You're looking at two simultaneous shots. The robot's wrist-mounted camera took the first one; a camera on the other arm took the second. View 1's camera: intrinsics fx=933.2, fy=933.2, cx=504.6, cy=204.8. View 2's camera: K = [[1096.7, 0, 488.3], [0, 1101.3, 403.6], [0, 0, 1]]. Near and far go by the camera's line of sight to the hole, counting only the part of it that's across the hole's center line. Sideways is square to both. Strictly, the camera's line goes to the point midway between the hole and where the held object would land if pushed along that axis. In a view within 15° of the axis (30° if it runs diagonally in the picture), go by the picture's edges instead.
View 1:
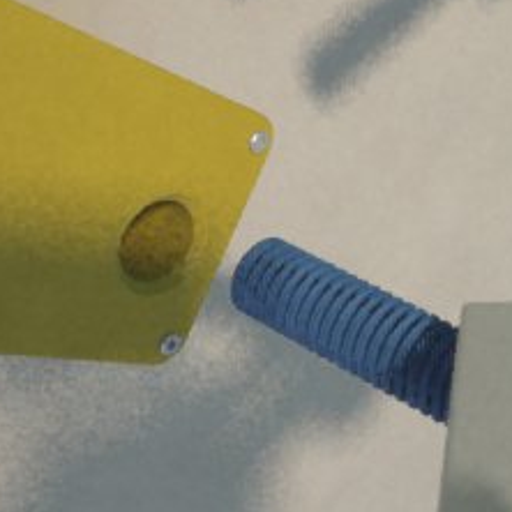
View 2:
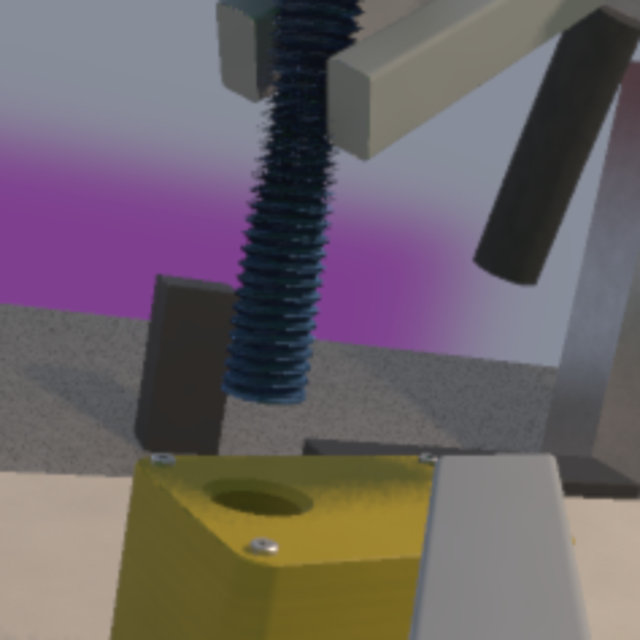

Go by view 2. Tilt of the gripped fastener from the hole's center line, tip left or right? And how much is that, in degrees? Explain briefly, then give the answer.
Tip at [263, 394]
50 mm back along its center line: [303, 118]
If it were straight, that would be at [309, 119]
The difference has a component of 5.8 px left
At about 5.85 px/mm, that's 5.8 / 5.85 = 1.0 mm
Its rear end leans asin(1.0 / 50) = 1° that way, so its tip points right
=> right, 1°

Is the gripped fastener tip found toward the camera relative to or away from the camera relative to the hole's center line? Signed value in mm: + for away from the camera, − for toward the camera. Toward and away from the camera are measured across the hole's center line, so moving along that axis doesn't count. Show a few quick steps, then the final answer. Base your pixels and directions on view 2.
View 2: tip at [263, 394], hole at [258, 496]
View 1: tip at [259, 274], hole at [164, 245]
Let g be the gap along the axis, d the offset away from view 2's camera, and s the offset to the right in view 2
s ≈ -2.2 mm
In view 2 it looks 18.5 mm out along the axis: 0.95 g + 0.31 d = 18.5
In view 1 it looks -3.8 mm across the axis (down is positive): 0.96 d - 0.29 s = -3.8
Solving: g = 21.0 mm, d = -4.6 mm
=> -4.6
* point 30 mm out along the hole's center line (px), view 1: [273, 305]
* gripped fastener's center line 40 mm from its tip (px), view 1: [427, 363]
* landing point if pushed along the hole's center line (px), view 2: [245, 502]
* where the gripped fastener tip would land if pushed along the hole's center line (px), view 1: [185, 234]

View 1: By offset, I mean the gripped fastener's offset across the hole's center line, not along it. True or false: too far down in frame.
False

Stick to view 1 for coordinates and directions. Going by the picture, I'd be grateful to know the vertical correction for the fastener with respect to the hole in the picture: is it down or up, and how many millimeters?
Down, 3.7 mm
